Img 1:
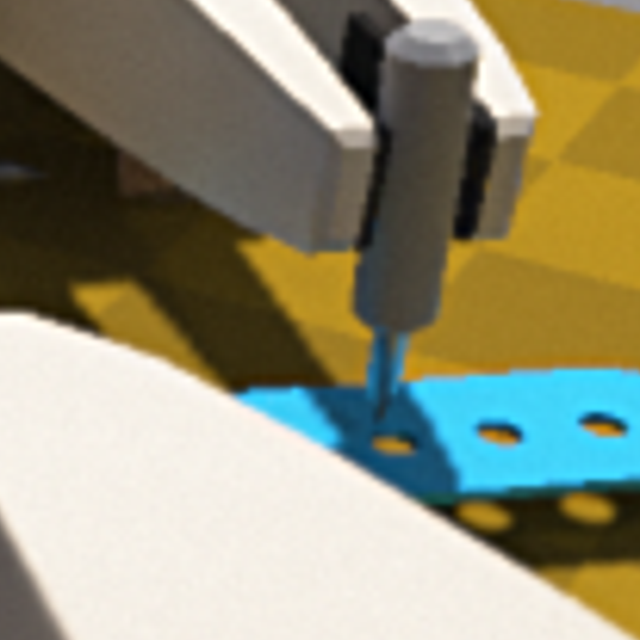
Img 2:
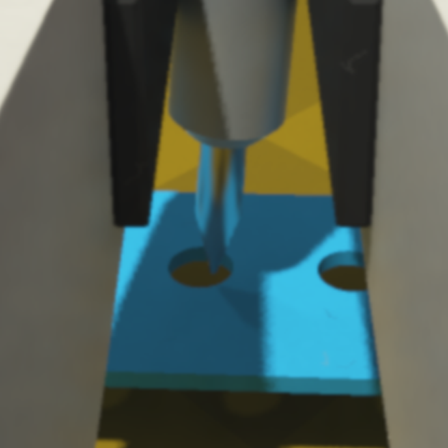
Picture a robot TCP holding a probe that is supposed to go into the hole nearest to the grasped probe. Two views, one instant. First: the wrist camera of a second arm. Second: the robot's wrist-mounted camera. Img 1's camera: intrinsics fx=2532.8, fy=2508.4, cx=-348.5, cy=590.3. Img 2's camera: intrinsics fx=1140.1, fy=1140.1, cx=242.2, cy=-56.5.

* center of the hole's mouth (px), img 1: (393, 440)
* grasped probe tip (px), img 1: (377, 423)
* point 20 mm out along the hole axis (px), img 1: (422, 305)
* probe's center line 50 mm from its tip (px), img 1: (429, 75)
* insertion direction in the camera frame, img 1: [-0.02, 0.83, 0.56]
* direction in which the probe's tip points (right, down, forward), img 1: [0.05, 0.79, 0.61]
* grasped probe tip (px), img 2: (213, 271)
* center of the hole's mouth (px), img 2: (200, 266)
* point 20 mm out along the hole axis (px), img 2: (197, 88)
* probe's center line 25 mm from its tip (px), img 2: (233, 35)
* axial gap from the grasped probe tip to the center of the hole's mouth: 1.4 mm
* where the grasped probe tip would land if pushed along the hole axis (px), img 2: (213, 283)
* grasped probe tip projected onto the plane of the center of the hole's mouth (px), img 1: (375, 432)

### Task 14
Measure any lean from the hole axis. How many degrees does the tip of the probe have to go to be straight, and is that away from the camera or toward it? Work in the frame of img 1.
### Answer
4°, toward the camera

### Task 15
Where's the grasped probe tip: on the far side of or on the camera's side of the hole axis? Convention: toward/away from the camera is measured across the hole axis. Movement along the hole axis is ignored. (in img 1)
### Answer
far side

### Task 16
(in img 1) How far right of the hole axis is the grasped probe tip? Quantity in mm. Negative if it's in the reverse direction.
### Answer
-2.5

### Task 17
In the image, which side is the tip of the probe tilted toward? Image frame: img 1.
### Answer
Right

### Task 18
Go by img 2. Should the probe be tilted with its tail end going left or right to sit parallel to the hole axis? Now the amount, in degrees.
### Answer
left, 5°

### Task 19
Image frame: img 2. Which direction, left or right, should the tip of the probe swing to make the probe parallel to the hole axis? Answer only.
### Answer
right
